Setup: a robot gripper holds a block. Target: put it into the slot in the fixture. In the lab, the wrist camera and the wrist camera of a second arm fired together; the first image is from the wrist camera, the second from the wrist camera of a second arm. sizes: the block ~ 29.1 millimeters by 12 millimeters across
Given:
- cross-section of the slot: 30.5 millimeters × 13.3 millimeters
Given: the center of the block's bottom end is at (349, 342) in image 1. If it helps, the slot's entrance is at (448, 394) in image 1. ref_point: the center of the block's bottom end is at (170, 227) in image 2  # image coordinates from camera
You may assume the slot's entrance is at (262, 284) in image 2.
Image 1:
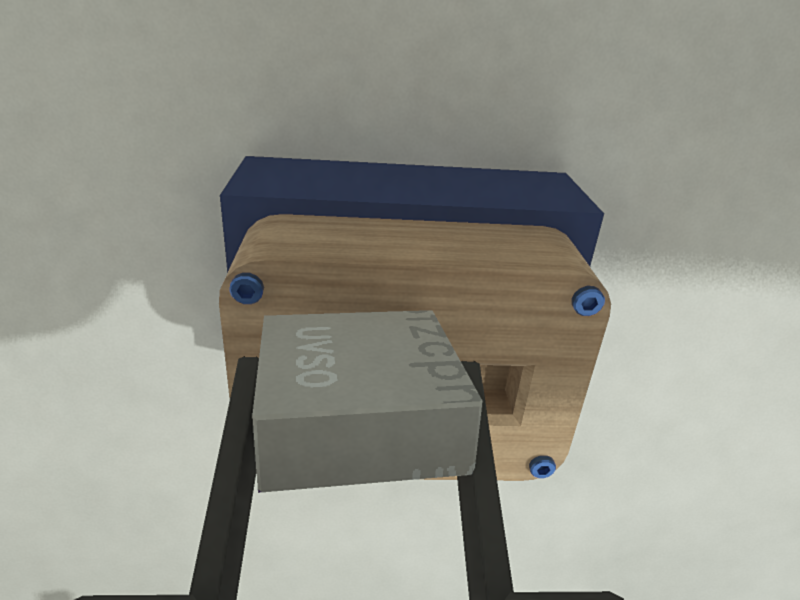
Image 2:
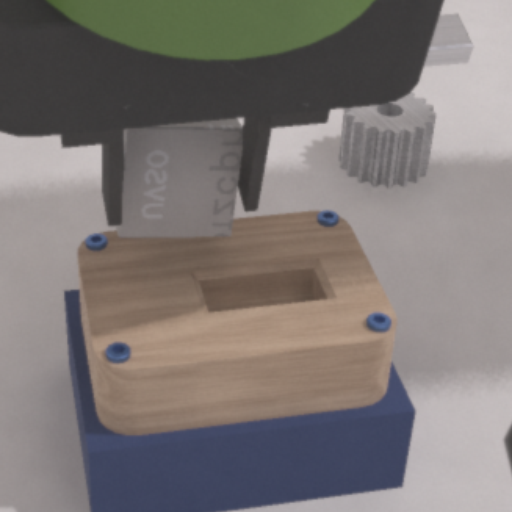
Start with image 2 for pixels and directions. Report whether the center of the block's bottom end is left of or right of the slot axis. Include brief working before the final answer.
Leading end at (170, 227), slot at (262, 284)
Gap along the axis ≈ 7.6 mm
Pushed straight in, it lands at (170, 251)
Its miss has a component of 92.8 px left
Scale that way ≈ 3.89 px/mm
Offset = 92.8 / 3.89 = 23.9 mm
Answer: Left

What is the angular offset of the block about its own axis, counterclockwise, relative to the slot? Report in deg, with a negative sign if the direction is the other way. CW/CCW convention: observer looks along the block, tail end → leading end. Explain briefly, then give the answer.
Across its leading end, its midline runs from (117, 227) to (223, 227)
Matched to the slot, that would run from (116, 227) to (223, 227)
So it's rolled about 1° counterclockwise
Answer: +1

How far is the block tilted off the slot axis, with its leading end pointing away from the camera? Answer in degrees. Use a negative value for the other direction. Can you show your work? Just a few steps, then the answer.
If it were straight, the block would be seen about 54° from end-on
It's seen about 63° from end-on
Its tail end leans 63 - 54 = 9° away from the camera, so its leading end points toward the camera
Answer: -9

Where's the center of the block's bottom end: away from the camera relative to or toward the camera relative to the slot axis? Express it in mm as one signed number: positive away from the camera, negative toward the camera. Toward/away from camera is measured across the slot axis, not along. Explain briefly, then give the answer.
Image 2: leading end at (170, 227), slot at (262, 284)
Image 1: leading end at (349, 342), slot at (448, 394)
Let g be the gap along the axis, d the offset away from image 2's camera, and s the offset to the right in image 2
s ≈ -23.9 mm
In image 2 it looks 13.2 mm out along the axis: 0.78 g + 0.62 d + 0.03 s = 13.2
In image 1 it looks -11.9 mm out along the axis: 0.65 g - 0.68 d + 0.34 s = -11.9
Solving: g = 7.6 mm, d = 12.8 mm
Answer: +12.8

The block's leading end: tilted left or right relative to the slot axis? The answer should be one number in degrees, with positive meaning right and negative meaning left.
-5

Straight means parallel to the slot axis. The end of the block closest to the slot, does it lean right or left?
It leans left.
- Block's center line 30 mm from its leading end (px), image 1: (370, 447)
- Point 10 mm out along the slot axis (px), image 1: (454, 428)
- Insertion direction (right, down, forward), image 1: [-0.04, -0.51, 0.86]
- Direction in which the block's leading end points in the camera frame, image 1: [-0.17, -0.39, 0.91]
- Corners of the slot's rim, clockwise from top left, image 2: (198, 275), (314, 262), (328, 294), (208, 307)
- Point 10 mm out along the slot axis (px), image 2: (264, 253)
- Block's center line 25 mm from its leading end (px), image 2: (180, 138)
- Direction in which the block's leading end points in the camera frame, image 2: [-0.09, 0.89, 0.45]
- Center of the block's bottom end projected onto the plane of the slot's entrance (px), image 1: (351, 319)
